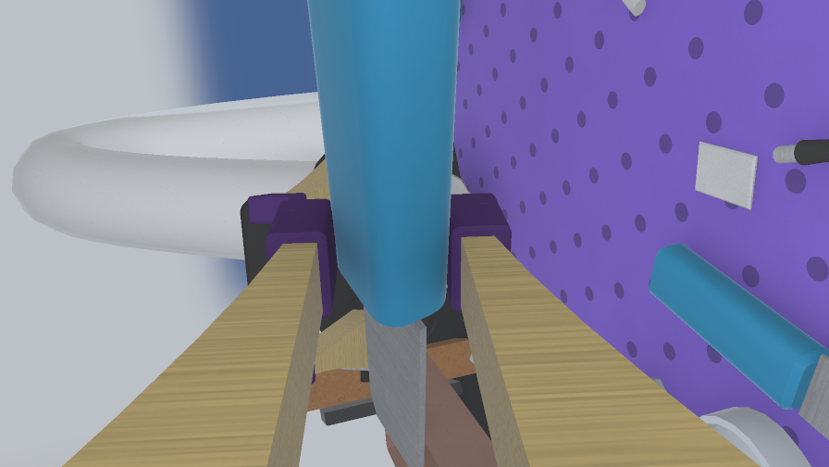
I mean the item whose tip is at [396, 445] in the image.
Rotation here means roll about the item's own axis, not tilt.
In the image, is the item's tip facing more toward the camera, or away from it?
Away
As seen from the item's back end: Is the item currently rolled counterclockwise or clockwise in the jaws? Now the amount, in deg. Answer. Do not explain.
28 degrees counterclockwise
